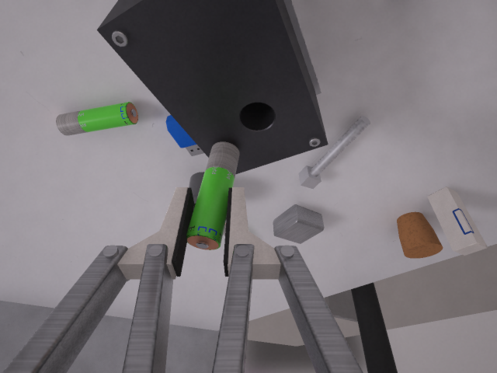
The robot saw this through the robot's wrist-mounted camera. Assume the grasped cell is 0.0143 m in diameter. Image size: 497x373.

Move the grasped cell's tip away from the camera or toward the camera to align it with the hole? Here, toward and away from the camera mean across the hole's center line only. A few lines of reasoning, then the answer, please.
Tip at (225, 151), hole at (257, 117)
Gap along the axis ≈ 1.1 mm
Pushed straight in, it lands at (225, 149)
Its miss has a component of 33.0 px away from the camera
Scale that way ≈ 1.59 px/mm
Offset = 33.0 / 1.59 = 20.8 mm
=> Toward

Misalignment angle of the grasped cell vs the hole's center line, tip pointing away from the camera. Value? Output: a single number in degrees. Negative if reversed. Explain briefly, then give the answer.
If it were straight, the grasped cell would be seen about 46° from end-on
It's seen about 49° from end-on
Its rear end leans 49 - 46 = 3° away from the camera, so its tip points toward the camera
=> -3

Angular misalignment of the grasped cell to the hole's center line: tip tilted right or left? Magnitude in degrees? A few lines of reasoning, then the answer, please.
Tip at (225, 151)
50 mm back along its center line: (202, 243)
If it were straight, that would be at (219, 242)
The difference has a component of 17.1 px left
At about 2.53 px/mm, that's 17.1 / 2.53 = 6.8 mm
Its rear end leans asin(6.8 / 50) = 8° that way, so its tip points right
=> Right, 8 degrees

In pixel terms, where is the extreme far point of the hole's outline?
(256, 131)

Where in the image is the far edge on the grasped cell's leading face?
(226, 160)

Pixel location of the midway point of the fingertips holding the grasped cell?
(211, 195)

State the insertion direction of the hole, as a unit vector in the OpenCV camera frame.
[0.00, -0.79, 0.61]

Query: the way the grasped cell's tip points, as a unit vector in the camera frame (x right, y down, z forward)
[0.14, -0.81, 0.57]
